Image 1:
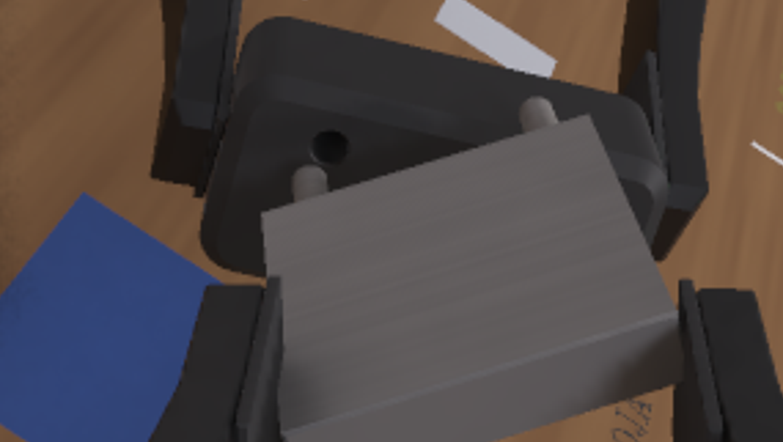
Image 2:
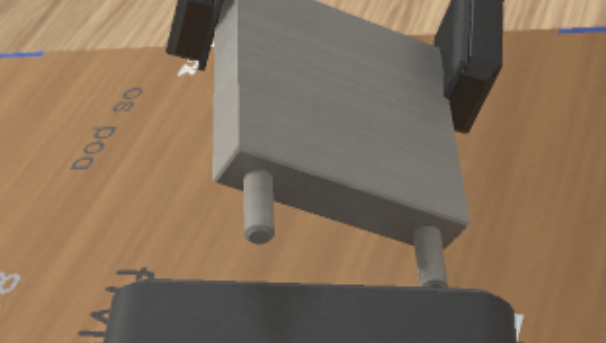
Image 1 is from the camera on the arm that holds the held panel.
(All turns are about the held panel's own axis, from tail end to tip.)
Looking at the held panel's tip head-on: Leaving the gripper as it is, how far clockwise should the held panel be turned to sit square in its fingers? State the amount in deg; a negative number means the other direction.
-14

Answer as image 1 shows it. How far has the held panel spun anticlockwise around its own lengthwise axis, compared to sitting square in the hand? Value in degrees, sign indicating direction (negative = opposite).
14

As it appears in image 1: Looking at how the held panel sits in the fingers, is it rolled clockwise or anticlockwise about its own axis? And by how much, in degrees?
Anticlockwise, 14°
